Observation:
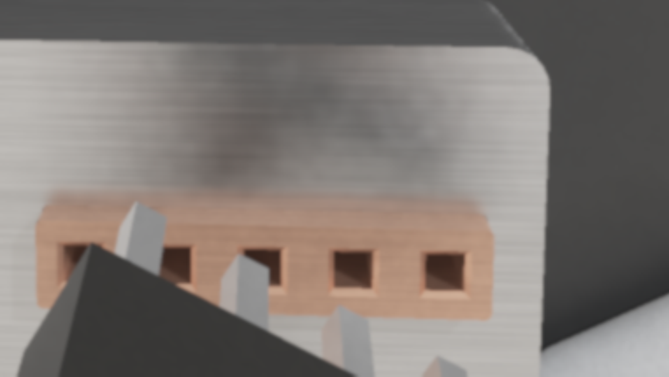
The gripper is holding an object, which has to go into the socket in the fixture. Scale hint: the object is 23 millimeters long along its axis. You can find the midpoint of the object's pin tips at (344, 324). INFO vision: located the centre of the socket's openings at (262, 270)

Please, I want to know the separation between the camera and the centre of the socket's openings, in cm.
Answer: 11.1 cm
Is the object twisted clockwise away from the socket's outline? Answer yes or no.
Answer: Yes
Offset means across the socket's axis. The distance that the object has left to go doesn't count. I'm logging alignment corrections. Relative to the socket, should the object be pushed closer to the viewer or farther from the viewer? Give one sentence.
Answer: It should be pushed farther from the viewer.
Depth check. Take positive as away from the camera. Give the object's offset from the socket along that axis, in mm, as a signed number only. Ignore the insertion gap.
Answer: -5.6
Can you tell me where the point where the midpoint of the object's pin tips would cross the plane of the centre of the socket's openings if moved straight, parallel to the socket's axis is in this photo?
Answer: (329, 206)
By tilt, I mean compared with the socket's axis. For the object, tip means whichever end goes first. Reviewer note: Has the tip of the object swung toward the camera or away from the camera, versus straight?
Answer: The tip has swung 10.7° toward the camera.
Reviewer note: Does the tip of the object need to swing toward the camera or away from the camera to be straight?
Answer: The tip needs to swing 10.7° away from the camera.
